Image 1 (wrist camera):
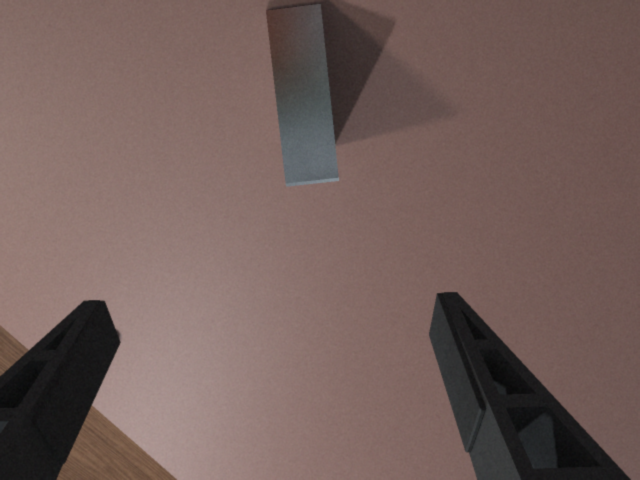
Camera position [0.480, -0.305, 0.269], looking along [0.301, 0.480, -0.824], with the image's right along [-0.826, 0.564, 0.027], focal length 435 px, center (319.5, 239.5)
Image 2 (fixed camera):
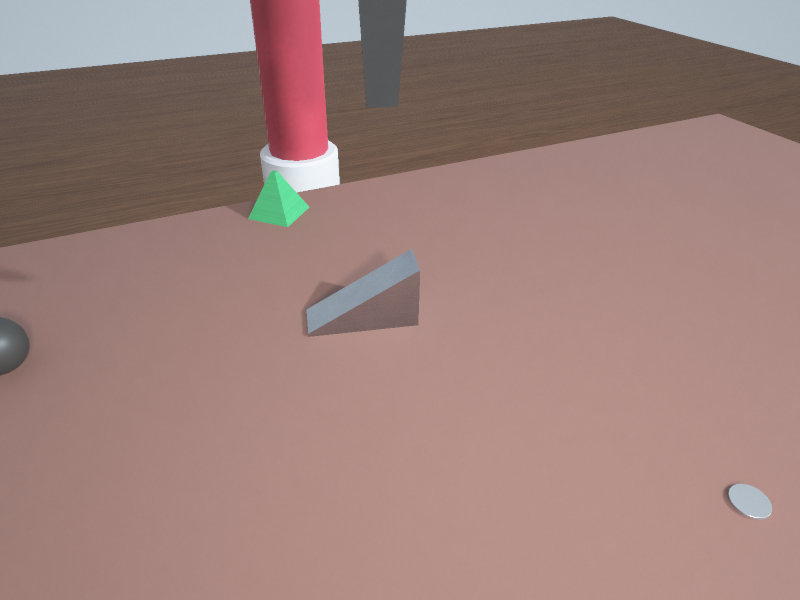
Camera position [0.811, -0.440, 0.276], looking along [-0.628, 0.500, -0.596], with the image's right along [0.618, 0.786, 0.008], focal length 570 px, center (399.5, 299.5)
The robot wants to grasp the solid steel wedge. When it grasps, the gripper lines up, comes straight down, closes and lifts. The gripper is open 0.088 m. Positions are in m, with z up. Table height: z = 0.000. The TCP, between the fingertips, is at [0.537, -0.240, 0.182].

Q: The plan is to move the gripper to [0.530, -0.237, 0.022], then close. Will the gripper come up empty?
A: No.

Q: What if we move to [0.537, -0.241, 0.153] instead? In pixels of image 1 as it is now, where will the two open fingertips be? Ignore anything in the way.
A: [143, 255] and [409, 250]

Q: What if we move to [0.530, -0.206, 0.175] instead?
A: [219, 358] and [492, 351]
